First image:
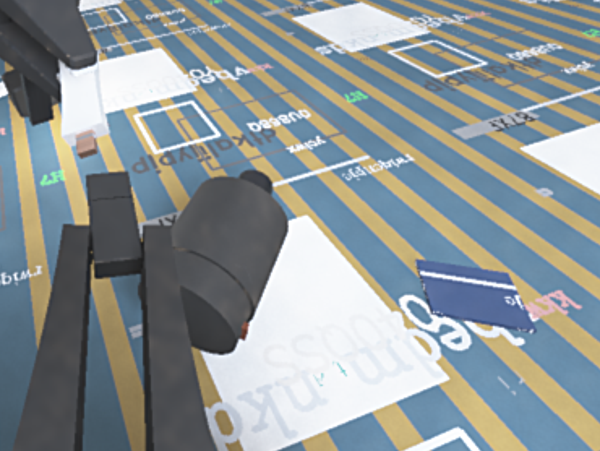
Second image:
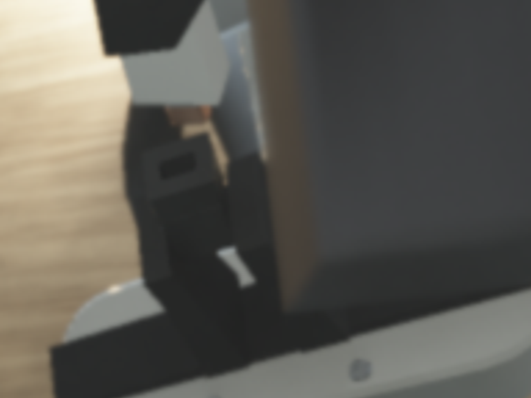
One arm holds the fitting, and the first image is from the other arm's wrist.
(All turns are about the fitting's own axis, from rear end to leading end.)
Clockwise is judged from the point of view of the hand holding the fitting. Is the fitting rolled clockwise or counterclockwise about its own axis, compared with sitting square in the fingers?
clockwise
